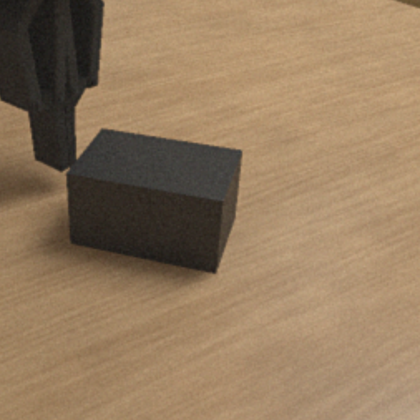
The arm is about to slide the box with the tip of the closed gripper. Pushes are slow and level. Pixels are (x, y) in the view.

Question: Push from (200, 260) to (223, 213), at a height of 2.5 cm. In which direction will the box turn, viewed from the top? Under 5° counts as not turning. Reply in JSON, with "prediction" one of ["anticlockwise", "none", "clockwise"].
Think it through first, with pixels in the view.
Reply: In the view, it goes mostly up.
The center of mass is at (156, 197). Projected to the push's height, it's at (156, 190).
The push's line passes right of the center of mass.
Pushing up, right of the center of mass, turns it counterclockwise.
Answer: {"prediction": "anticlockwise"}
